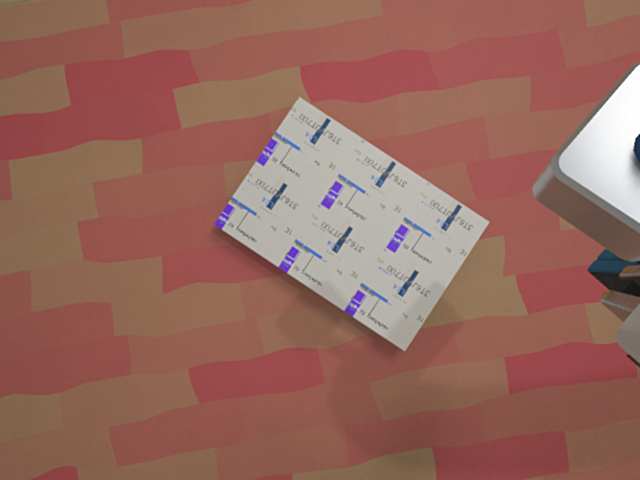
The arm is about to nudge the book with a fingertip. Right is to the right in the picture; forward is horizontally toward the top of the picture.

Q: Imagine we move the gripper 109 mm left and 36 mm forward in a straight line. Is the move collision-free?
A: Yes.
